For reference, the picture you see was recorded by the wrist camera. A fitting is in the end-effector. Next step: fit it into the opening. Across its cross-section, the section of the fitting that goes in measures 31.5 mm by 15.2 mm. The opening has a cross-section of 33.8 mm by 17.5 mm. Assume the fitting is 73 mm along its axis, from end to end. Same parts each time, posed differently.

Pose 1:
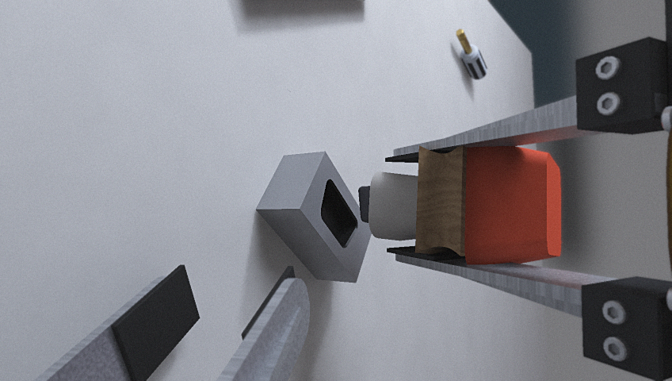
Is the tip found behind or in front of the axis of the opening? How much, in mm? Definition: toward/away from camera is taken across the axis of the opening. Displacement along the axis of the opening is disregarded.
behind, 6 mm
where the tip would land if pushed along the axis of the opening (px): (344, 208)

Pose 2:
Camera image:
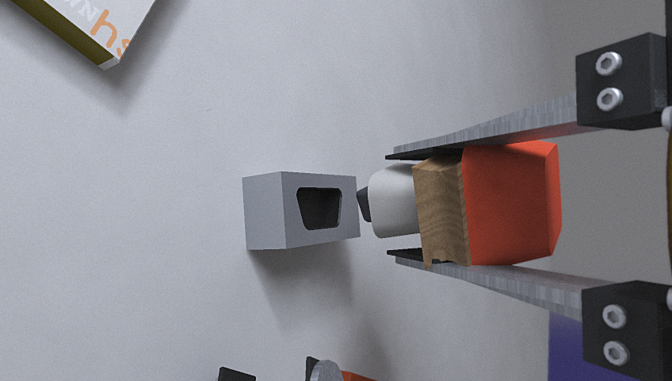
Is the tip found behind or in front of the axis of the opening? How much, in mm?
behind, 10 mm
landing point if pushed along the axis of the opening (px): (333, 203)

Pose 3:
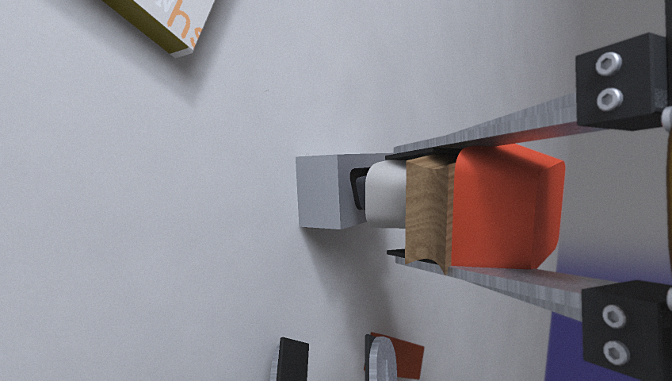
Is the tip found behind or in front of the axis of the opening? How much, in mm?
in front, 6 mm
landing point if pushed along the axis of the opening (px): (364, 188)

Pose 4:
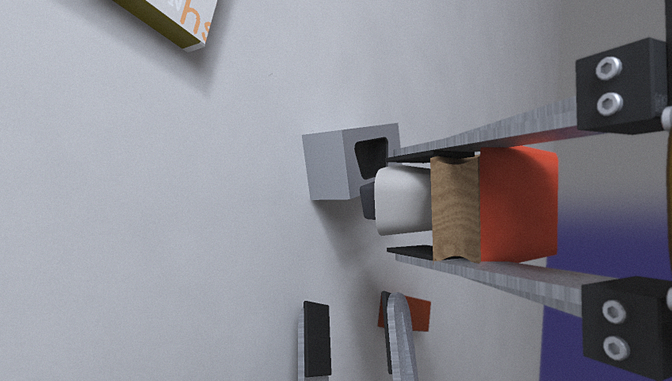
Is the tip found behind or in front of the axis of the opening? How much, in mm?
in front, 23 mm
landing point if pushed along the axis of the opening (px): (351, 198)

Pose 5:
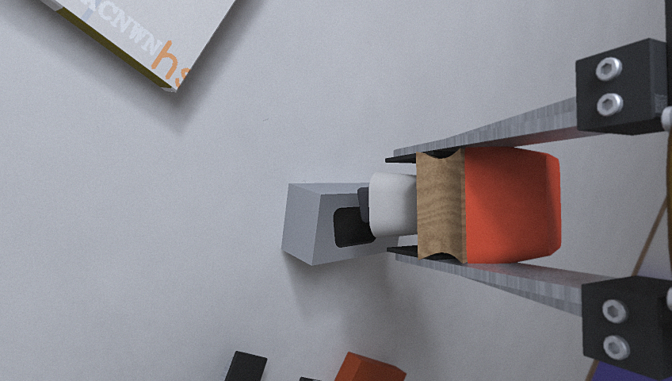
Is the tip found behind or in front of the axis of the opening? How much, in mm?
in front, 5 mm
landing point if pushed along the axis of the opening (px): (361, 200)

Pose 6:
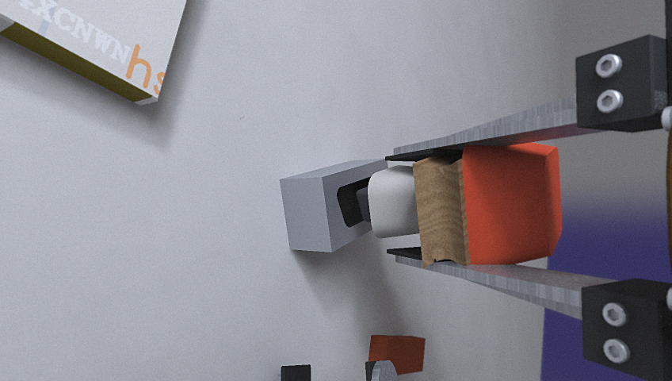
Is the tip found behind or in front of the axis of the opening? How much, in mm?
0 mm
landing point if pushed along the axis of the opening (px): (359, 200)

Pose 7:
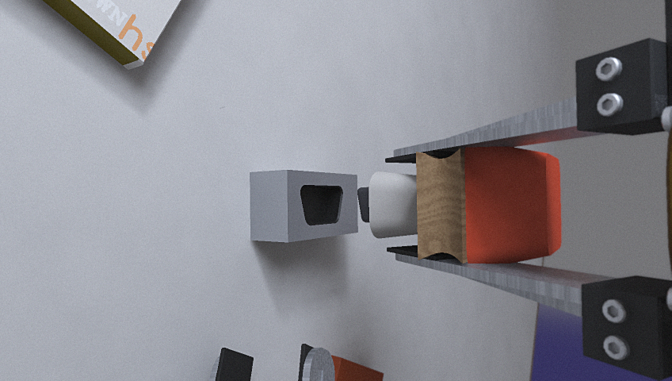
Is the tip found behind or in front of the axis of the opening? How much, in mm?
0 mm
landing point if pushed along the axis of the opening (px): (323, 204)

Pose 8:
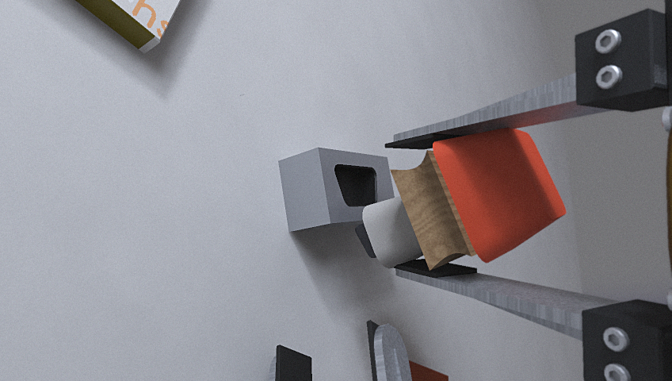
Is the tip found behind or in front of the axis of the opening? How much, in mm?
0 mm
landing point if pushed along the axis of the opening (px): (371, 240)
